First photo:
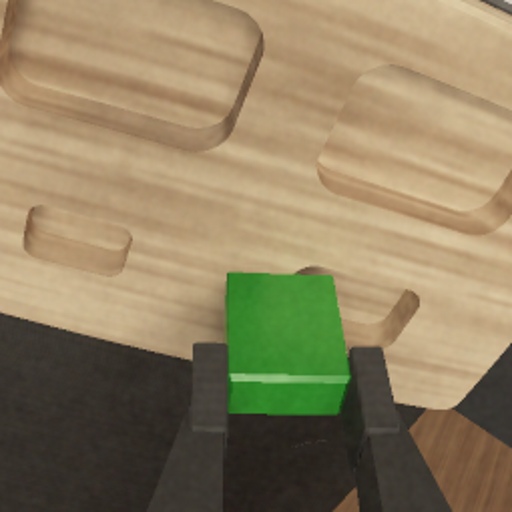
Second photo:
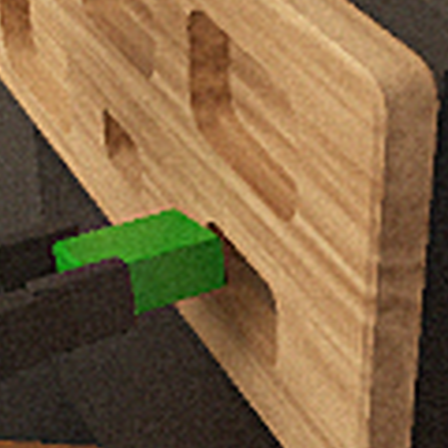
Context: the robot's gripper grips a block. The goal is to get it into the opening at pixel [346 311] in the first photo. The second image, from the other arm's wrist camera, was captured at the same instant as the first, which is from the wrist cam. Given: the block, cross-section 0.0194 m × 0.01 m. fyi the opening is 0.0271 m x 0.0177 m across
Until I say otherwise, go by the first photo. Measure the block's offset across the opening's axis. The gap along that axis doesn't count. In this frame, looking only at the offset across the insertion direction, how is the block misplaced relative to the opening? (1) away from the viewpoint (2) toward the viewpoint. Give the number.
2
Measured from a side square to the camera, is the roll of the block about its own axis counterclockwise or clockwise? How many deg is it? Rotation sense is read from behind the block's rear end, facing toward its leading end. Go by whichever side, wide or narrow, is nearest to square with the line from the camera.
10 degrees clockwise
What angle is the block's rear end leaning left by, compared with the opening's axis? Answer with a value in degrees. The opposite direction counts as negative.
0
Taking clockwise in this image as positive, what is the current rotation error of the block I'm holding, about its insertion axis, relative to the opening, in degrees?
-16°
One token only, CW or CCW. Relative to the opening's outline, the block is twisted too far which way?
CCW
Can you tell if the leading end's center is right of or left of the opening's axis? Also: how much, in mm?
12.3 mm left
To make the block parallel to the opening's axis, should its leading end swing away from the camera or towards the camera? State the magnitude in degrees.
0 degrees
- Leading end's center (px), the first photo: (277, 291)
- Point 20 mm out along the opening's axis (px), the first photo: (360, 392)
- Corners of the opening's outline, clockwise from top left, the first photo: (299, 261), (428, 294), (385, 354), (264, 326)
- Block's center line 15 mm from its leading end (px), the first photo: (283, 351)
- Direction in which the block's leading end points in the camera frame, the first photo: [0.00, -0.61, 0.79]
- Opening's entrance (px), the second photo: (240, 292)
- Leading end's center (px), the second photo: (202, 245)
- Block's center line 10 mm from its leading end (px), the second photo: (152, 260)
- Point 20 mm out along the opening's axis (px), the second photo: (135, 325)
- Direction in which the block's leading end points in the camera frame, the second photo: [0.91, -0.27, 0.32]
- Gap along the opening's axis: 0.2 mm
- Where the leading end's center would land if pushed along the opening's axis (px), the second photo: (203, 244)
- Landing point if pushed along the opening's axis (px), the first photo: (277, 290)
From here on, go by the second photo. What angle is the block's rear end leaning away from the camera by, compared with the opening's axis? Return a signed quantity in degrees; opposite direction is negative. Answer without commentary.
0
